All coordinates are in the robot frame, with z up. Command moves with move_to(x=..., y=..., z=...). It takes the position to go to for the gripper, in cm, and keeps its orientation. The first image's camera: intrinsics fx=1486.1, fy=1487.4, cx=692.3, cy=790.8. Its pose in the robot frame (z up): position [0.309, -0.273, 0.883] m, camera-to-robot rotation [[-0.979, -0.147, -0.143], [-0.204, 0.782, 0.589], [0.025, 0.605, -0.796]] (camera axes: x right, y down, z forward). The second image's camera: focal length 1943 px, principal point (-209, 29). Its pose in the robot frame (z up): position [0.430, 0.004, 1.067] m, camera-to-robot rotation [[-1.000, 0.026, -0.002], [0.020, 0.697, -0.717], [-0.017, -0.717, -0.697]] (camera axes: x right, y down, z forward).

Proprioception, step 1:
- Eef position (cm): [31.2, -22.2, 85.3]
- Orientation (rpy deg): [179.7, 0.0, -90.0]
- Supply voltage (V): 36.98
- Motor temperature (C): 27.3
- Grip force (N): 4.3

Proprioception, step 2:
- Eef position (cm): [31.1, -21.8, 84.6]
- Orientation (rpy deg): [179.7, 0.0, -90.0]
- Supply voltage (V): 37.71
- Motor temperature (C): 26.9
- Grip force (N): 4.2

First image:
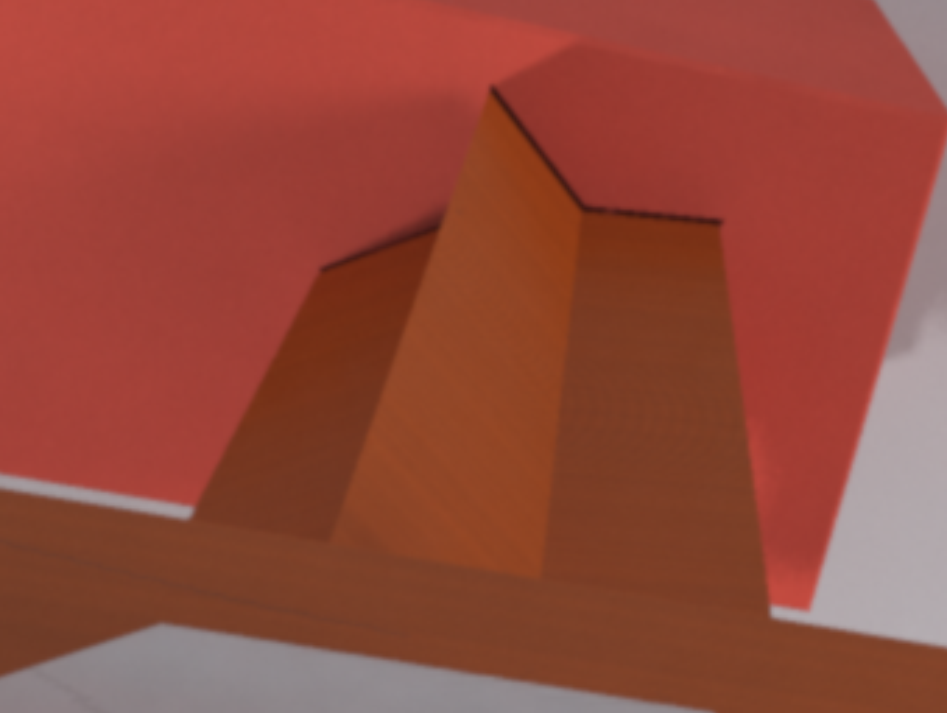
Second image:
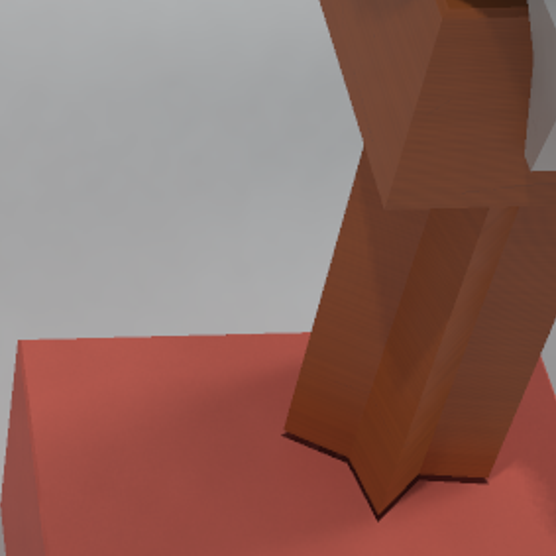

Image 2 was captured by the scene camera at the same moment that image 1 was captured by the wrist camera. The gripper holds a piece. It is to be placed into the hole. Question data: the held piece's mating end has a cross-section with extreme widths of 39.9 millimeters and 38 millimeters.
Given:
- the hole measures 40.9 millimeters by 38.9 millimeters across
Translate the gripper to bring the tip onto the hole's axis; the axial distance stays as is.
move_to(x=31.1, y=-21.8, z=84.6)
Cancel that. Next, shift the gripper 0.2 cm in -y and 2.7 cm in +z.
move_to(x=31.1, y=-22.0, z=87.3)
